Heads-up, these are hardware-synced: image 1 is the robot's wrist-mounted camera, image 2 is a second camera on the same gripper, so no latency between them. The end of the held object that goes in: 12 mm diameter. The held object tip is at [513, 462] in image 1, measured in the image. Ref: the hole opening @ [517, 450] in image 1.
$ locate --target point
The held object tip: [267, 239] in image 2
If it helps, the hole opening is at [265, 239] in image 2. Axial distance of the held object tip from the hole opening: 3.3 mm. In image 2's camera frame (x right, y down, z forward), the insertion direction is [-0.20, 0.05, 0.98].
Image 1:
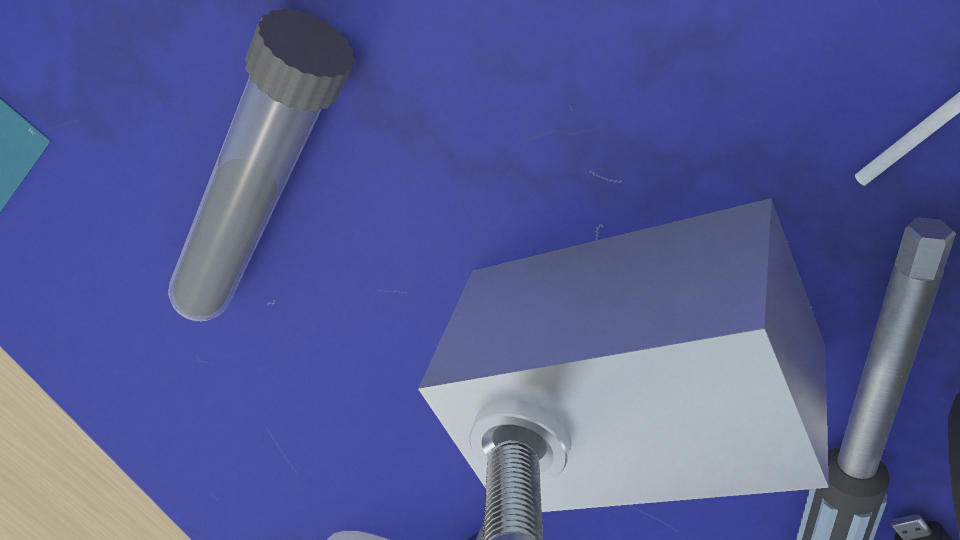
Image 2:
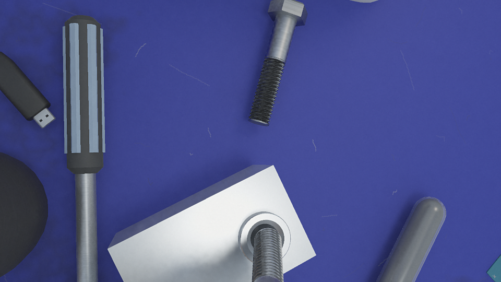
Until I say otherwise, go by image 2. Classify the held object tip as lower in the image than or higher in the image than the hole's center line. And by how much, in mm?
0 mm
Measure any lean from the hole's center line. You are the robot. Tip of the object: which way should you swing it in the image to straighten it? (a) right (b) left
b
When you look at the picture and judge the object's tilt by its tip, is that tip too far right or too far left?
The tip is too far right.
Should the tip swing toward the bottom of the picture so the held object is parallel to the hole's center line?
Yes
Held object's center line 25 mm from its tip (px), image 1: [512, 527]
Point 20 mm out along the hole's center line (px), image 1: [494, 522]
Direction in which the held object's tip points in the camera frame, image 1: [0.04, -0.31, 0.95]
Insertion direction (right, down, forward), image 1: [0.27, -0.61, 0.74]
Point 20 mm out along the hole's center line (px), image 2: [277, 247]
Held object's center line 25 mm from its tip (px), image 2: [267, 273]
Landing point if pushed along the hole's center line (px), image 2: [266, 238]
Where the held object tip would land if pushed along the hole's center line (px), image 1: [516, 451]
